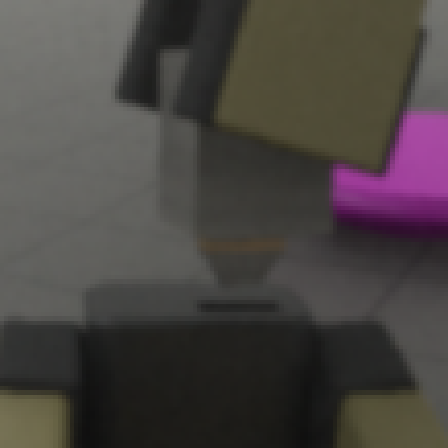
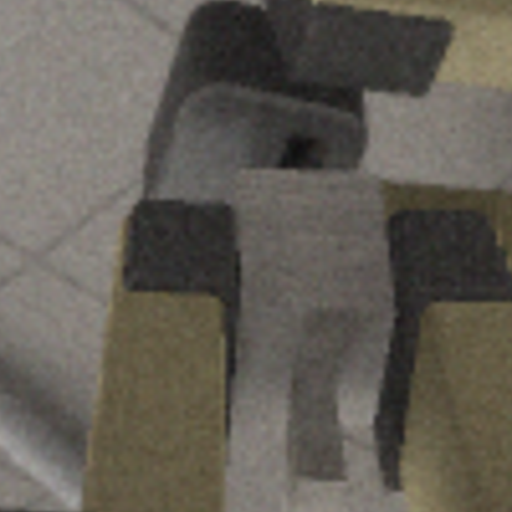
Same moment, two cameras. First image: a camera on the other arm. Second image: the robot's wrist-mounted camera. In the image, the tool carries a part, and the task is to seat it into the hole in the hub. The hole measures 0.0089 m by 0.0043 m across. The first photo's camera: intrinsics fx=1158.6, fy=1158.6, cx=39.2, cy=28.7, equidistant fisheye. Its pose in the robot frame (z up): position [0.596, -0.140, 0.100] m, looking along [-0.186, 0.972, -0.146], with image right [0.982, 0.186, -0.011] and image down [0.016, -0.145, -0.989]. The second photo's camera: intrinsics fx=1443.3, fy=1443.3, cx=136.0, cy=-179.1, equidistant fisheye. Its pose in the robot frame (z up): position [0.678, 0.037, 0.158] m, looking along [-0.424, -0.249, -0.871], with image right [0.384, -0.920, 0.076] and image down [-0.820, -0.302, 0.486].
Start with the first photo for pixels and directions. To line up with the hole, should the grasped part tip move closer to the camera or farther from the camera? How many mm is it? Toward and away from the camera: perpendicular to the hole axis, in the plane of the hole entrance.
farther, 0.1 mm

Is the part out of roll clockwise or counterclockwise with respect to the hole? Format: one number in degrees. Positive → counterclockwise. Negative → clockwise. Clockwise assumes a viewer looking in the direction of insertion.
13
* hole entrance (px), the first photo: [238, 306]
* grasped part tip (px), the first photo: [239, 284]
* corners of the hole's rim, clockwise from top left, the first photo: [195, 302], [276, 302], [282, 311], [199, 311]
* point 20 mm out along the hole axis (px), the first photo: [245, 121]
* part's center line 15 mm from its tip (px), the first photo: [244, 145]
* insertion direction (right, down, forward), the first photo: [-0.02, 1.00, 0.00]
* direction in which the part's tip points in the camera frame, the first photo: [-0.02, 1.00, 0.00]
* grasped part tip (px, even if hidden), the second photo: [299, 187]
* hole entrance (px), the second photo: [297, 171]
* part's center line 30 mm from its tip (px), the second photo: [309, 415]
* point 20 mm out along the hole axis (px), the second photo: [303, 311]
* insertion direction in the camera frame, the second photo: [0.06, -0.43, 0.90]
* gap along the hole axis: 2.5 mm
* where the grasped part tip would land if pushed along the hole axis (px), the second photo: [298, 171]
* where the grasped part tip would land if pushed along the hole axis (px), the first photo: [238, 306]
